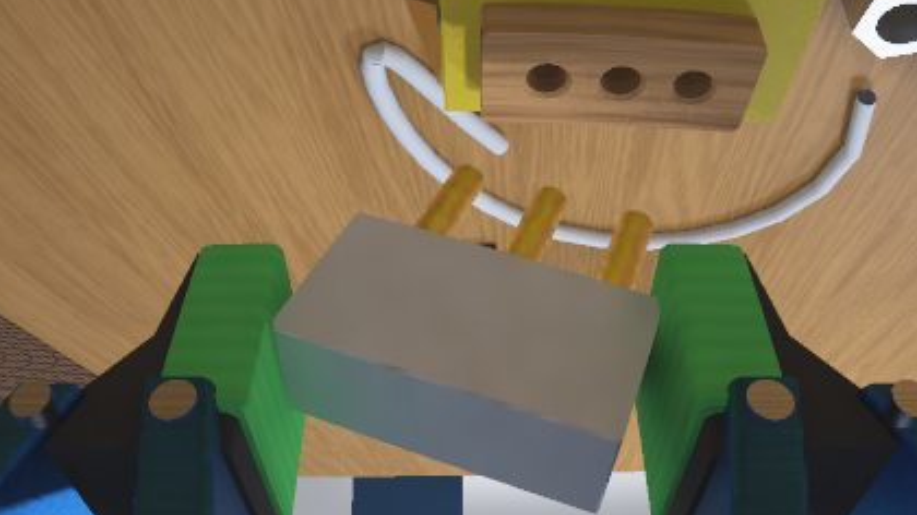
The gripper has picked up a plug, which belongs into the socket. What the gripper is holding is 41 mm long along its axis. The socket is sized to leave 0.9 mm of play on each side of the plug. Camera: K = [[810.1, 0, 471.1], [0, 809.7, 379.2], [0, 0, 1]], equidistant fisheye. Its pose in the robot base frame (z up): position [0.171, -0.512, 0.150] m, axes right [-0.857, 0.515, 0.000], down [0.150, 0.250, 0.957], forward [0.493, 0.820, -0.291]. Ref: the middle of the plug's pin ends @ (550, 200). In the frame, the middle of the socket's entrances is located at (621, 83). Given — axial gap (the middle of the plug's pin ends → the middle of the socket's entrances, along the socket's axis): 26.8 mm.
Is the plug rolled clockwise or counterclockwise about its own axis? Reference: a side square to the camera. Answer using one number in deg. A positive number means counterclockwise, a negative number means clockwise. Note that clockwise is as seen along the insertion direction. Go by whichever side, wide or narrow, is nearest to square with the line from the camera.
15.5
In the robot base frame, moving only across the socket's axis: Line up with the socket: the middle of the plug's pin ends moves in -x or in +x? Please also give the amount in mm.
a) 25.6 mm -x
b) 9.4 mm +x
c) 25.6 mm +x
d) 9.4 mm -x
d
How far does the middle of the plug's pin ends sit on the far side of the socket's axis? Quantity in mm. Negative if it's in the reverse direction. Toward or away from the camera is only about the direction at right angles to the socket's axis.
-6.1
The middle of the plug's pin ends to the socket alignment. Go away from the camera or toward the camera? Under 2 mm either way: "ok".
away
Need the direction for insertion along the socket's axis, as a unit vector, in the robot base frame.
[0.06, 0.10, -0.99]
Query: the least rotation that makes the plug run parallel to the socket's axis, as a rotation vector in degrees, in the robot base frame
[-26, -9, -3]
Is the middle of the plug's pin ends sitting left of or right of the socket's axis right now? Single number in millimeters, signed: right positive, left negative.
-12.2
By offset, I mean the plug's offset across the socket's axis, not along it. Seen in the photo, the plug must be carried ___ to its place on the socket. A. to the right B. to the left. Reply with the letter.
A
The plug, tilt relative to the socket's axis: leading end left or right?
right
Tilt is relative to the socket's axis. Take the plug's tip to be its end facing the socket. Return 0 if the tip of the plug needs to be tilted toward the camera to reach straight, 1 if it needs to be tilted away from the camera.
0
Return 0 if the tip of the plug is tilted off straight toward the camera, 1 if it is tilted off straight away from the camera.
1
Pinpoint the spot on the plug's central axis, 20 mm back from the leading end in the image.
(503, 291)
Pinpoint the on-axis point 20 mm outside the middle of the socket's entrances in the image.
(635, 180)
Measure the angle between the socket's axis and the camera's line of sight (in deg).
45.9
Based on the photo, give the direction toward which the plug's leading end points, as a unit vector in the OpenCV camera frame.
[0.35, -0.69, 0.63]
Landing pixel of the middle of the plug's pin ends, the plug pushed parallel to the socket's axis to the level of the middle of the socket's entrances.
(541, 64)
